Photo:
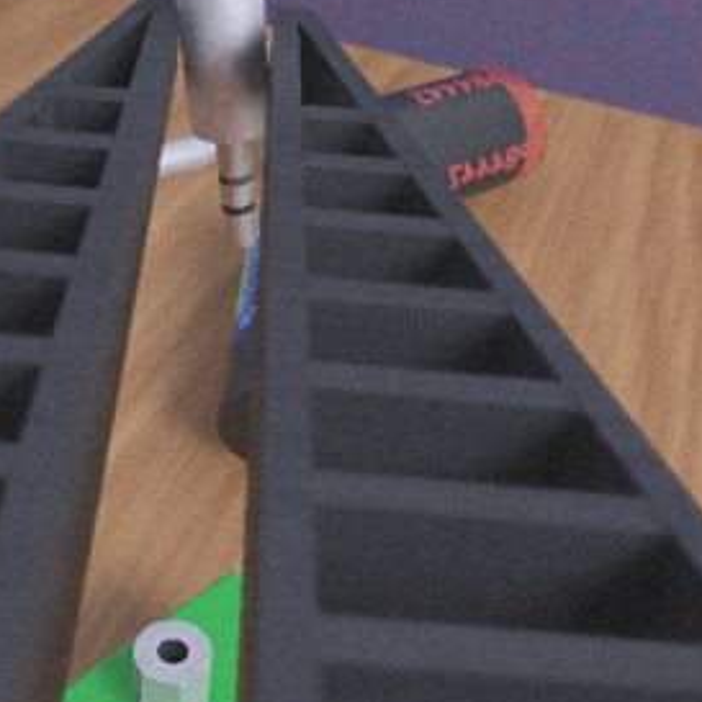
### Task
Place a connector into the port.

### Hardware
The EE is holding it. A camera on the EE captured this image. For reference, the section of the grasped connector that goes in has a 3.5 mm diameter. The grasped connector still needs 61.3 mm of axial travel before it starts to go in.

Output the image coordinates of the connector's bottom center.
[241, 240]
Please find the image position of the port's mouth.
[172, 651]
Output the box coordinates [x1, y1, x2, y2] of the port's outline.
[156, 638, 188, 664]
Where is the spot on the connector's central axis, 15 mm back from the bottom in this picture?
[229, 115]
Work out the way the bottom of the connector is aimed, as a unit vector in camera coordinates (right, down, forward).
[0.07, 0.89, 0.46]
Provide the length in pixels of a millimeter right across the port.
8.0
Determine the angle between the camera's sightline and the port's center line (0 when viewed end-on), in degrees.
41.3
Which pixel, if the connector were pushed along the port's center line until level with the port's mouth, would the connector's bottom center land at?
[203, 653]
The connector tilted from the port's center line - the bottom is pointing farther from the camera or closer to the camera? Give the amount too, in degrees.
0.7° farther
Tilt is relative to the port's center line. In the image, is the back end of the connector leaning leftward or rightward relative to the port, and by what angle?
Leftward, 8.9°
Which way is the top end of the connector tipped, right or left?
It's tipped left.
